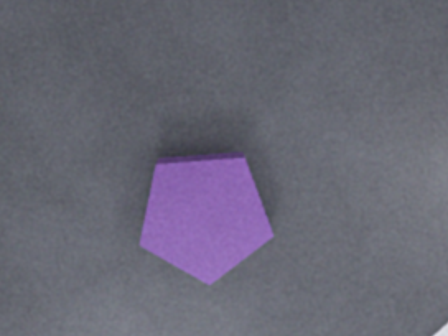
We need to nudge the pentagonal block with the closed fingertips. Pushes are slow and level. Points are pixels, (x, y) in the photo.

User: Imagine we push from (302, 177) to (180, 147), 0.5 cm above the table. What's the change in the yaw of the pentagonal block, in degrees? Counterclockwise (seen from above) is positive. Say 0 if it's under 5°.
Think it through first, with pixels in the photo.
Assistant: In the photo, it goes mostly left.
The center of mass is at (204, 215).
The push's line passes above the center of mass.
Pushing left, above the center of mass, turns it counterclockwise.
Answer: 44
